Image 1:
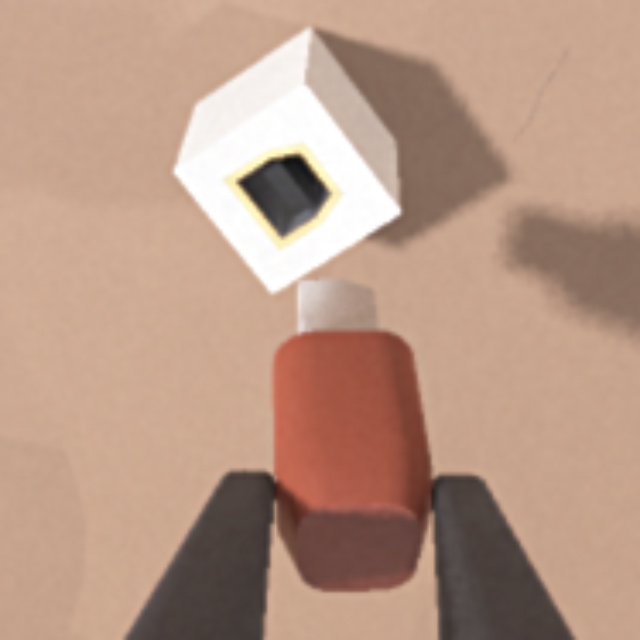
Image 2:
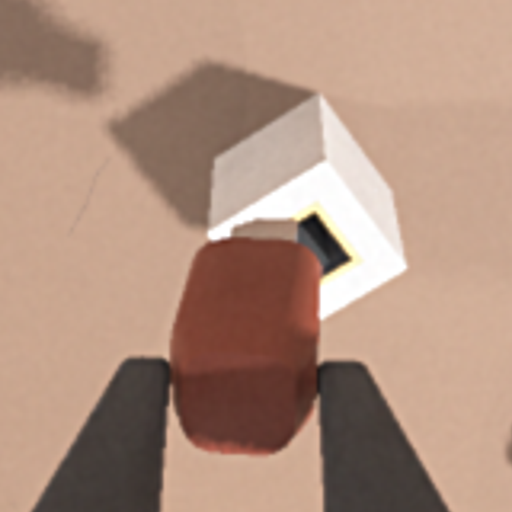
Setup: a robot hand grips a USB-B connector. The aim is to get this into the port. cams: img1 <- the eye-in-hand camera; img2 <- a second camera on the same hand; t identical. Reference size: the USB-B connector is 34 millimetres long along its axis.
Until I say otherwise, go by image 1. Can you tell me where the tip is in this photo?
(336, 311)
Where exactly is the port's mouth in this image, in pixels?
(287, 191)
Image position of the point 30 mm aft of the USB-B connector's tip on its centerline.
(355, 517)
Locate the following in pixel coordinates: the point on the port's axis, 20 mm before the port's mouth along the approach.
(276, 277)
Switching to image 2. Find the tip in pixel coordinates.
(263, 250)
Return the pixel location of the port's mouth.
(308, 251)
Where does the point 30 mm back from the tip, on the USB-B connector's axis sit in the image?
(241, 383)
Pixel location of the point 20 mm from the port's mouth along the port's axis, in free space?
(313, 343)
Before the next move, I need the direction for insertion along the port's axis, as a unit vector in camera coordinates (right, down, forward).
[-0.03, -0.39, 0.92]
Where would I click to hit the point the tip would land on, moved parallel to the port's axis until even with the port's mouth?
(263, 196)
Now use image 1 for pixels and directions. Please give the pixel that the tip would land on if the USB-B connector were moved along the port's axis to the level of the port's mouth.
(338, 255)
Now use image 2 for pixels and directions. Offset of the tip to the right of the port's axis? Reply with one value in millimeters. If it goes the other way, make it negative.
-5.1
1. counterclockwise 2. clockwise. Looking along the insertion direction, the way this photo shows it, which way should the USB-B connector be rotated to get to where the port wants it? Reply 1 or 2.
1
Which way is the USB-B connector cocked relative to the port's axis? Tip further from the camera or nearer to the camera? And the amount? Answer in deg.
Further, 7°
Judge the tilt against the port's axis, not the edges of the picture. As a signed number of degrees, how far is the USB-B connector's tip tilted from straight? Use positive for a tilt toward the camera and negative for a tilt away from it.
-7°
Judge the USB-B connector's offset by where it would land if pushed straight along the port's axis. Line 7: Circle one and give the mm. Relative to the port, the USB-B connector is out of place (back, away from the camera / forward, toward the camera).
Forward, toward the camera, 7.7 mm
